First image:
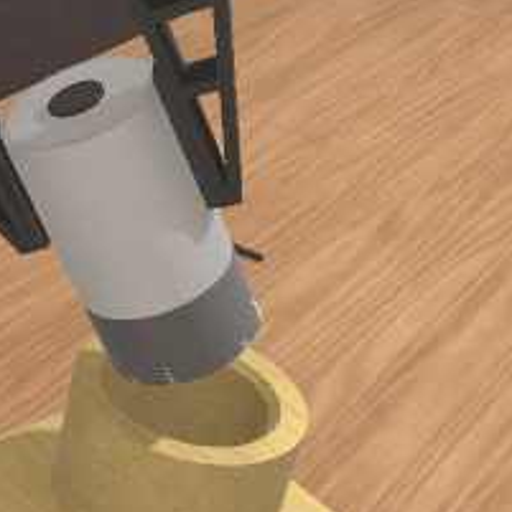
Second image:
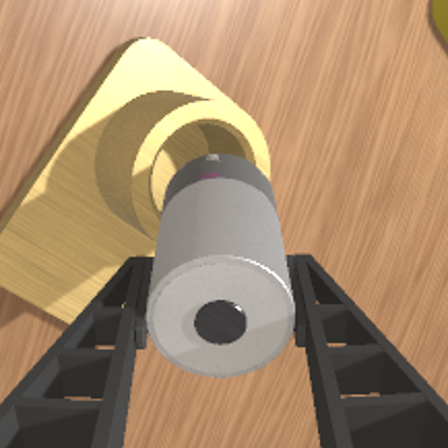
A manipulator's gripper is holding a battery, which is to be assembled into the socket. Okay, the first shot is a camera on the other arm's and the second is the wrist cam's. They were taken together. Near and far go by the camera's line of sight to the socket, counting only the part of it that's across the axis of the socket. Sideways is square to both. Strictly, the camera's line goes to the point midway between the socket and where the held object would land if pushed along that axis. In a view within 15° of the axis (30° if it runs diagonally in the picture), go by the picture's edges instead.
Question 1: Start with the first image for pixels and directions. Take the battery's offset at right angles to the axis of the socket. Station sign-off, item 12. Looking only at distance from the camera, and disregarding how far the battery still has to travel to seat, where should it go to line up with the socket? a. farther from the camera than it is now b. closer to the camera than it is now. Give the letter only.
a

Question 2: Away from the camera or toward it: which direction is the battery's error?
Toward the camera.

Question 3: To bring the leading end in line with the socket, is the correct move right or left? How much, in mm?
4.0 mm right

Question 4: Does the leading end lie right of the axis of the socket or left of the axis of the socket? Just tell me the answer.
Left

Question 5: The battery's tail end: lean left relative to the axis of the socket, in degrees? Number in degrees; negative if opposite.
+29

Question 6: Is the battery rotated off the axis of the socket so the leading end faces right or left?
Right
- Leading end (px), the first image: (183, 333)
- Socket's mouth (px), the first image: (189, 389)
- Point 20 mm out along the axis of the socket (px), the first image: (208, 314)
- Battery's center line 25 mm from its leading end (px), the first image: (141, 243)
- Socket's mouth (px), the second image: (204, 179)
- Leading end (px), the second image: (219, 204)
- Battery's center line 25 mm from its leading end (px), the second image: (219, 244)
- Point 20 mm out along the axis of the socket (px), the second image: (237, 193)
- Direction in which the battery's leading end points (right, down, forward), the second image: [0.02, -0.34, 0.94]
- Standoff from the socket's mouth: 16.2 mm
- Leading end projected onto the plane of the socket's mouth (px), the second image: (193, 192)
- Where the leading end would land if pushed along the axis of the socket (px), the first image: (168, 394)
